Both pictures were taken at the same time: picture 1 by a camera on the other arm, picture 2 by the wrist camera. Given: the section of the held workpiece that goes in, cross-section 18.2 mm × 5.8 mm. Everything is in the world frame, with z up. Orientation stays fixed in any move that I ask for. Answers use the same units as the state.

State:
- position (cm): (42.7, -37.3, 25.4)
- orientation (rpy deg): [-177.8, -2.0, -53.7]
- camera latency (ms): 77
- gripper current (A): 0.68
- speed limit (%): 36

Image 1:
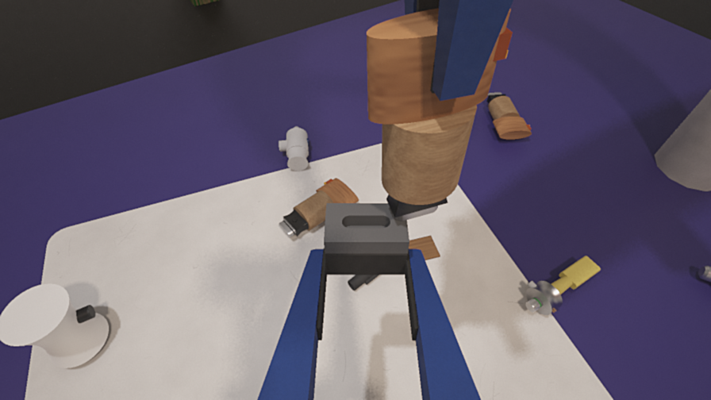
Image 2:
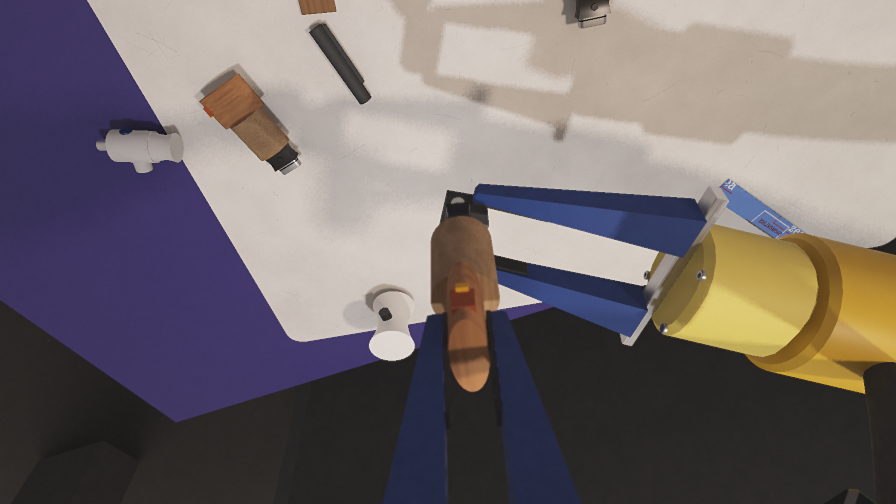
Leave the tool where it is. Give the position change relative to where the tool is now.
(0.0, 0.0, 0.0)
